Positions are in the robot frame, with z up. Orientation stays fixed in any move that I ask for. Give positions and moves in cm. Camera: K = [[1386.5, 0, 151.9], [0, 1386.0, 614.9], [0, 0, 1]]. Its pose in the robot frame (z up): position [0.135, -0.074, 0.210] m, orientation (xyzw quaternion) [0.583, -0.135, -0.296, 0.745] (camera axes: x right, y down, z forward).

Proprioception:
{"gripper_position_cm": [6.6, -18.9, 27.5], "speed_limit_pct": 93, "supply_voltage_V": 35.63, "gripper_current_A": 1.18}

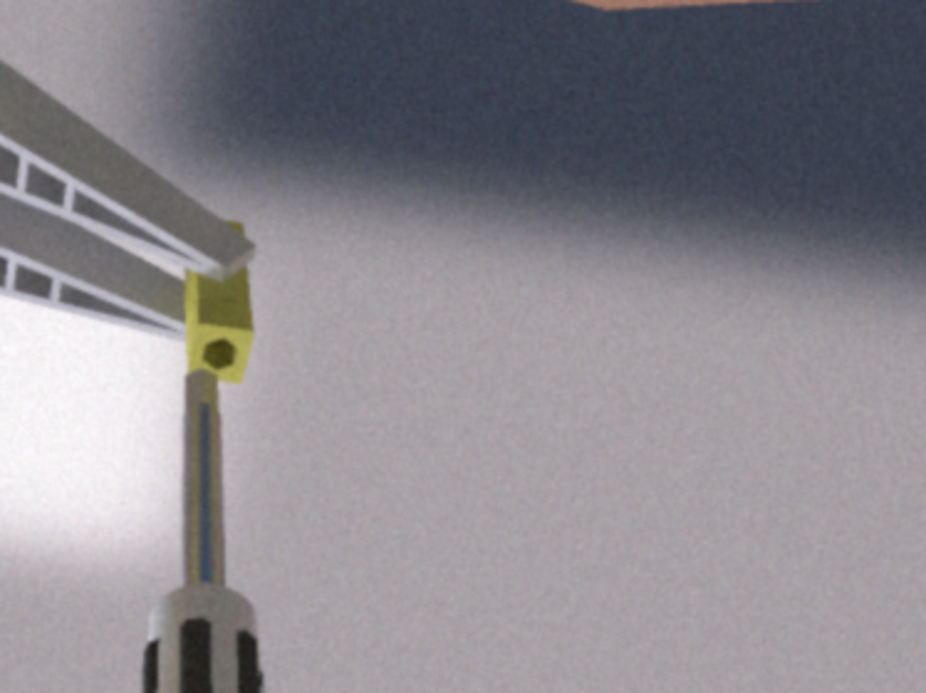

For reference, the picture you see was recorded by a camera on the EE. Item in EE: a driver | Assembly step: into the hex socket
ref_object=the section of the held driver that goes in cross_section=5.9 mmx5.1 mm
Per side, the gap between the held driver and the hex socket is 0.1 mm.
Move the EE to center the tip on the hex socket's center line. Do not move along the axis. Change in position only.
[0.2, -0.3, 0.2]

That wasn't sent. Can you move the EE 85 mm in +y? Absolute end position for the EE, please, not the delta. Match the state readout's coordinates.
[6.6, -10.4, 27.5]

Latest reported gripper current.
1.18 A
